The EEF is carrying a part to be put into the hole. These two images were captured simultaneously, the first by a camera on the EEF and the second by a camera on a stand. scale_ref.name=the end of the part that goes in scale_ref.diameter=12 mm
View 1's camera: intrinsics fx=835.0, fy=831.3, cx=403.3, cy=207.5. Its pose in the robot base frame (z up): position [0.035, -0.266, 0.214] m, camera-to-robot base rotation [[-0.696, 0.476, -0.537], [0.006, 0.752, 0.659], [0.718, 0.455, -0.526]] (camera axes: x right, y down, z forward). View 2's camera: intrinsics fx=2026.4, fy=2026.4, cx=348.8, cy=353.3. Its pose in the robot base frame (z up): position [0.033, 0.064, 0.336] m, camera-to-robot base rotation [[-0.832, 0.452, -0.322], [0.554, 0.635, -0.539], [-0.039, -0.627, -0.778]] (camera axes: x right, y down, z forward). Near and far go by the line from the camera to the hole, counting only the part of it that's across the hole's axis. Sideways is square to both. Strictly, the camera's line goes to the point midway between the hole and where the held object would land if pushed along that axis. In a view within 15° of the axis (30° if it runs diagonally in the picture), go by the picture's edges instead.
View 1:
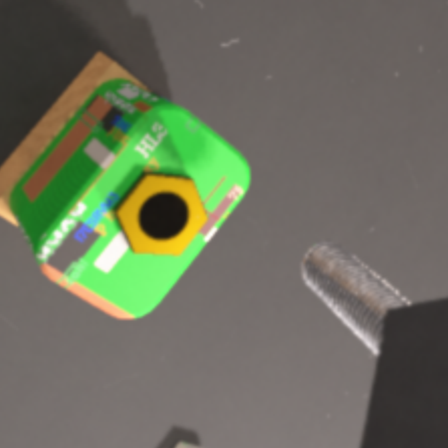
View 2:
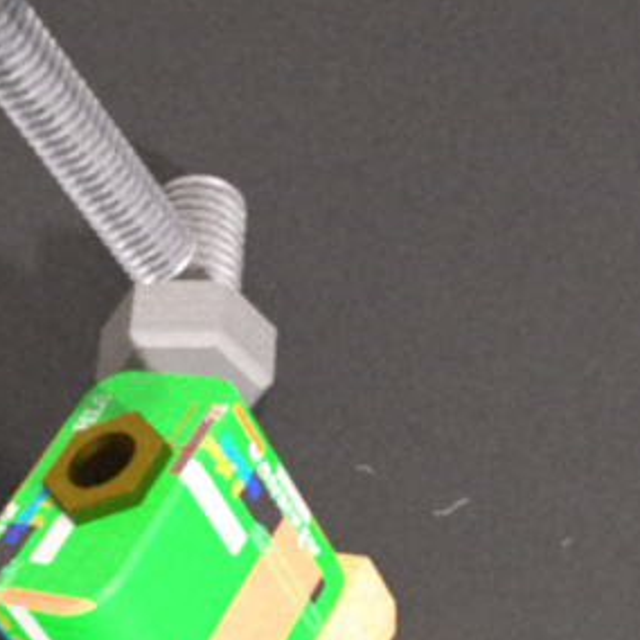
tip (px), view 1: [324, 264]
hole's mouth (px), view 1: [164, 216]
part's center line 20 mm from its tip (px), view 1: [359, 296]
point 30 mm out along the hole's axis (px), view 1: [204, 253]
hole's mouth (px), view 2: [101, 459]
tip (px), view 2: [164, 259]
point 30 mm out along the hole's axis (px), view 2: [14, 331]
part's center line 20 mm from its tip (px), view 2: [96, 166]
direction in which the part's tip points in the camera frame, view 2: [0.45, 0.65, 0.61]
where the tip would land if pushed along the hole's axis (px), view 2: [254, 408]
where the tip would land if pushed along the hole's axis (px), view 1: [267, 224]
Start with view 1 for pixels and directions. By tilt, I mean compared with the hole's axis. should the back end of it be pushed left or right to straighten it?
right
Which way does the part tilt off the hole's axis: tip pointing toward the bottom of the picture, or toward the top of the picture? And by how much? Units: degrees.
up, 1 degree
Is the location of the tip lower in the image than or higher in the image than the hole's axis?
lower
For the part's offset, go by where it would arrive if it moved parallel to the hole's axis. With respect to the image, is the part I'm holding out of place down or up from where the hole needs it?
down
